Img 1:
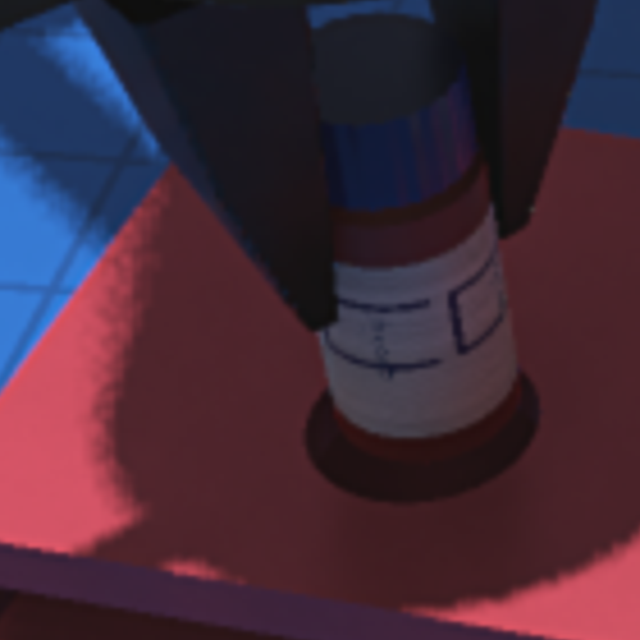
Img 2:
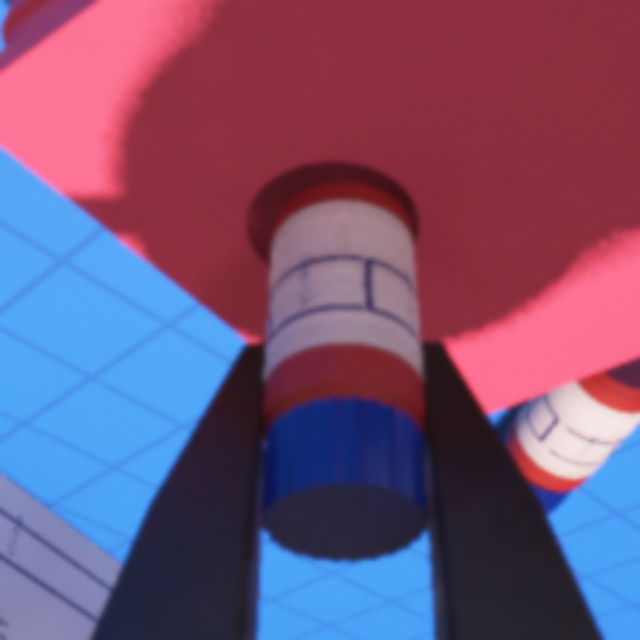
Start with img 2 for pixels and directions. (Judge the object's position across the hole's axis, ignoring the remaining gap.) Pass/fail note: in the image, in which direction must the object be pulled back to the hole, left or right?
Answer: Left
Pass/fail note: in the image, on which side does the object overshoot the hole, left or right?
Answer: Right
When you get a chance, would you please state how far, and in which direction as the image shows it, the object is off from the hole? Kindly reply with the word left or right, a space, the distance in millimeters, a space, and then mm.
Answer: right 1.6 mm
